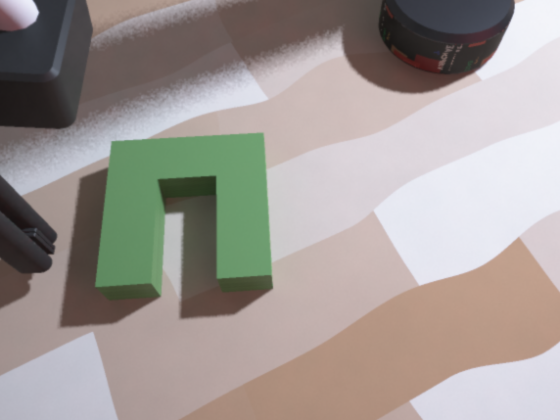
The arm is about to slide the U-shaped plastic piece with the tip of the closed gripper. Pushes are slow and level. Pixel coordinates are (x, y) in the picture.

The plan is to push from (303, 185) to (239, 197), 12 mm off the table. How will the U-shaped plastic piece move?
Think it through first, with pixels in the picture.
In the picture, it goes mostly left.
The center of mass is at (190, 205).
The push's line passes through the center of mass.
Pushing left, through the center of mass, slides it with almost no turn.
Answer: It slides along with almost no turn.
